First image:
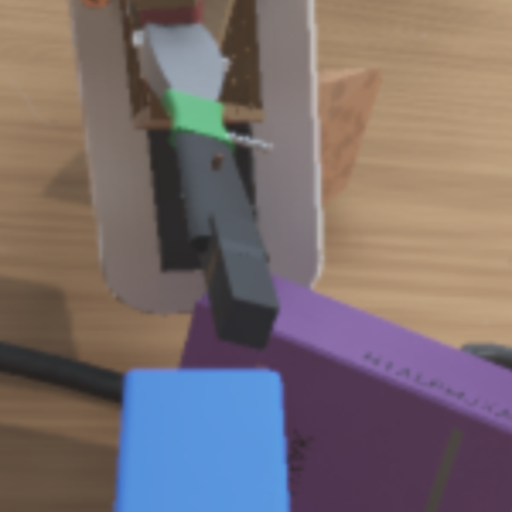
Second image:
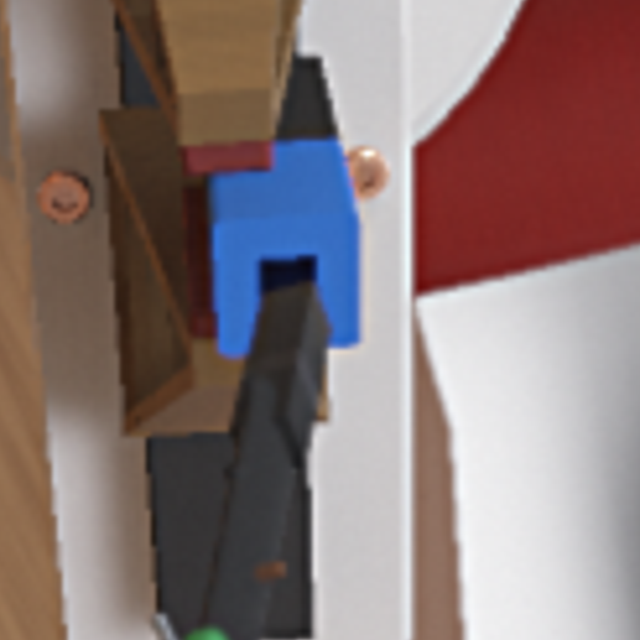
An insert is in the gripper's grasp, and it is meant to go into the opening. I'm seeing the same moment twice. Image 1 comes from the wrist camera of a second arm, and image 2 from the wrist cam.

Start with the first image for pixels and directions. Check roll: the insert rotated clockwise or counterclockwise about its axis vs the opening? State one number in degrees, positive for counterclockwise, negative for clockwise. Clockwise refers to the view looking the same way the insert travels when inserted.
+18

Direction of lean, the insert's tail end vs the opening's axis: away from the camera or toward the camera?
away

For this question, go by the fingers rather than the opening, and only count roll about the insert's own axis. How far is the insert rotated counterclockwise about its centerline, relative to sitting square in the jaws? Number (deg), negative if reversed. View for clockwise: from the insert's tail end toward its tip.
+23

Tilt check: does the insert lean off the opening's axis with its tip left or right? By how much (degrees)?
right, 5°

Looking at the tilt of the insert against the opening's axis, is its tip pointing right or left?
right
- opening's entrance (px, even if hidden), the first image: (202, 431)
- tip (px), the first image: (249, 324)
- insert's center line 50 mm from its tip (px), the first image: (191, 102)
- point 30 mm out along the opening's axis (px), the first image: (203, 187)
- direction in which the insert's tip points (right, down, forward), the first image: [0.09, 0.37, -0.92]
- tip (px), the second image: (296, 310)
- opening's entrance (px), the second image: (288, 285)
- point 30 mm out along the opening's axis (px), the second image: (322, 495)
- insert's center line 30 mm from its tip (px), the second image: (238, 592)
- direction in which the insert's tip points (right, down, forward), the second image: [0.18, -0.63, 0.76]
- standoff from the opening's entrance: 12 mm
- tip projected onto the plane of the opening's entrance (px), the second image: (285, 239)
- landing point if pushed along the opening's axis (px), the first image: (253, 433)
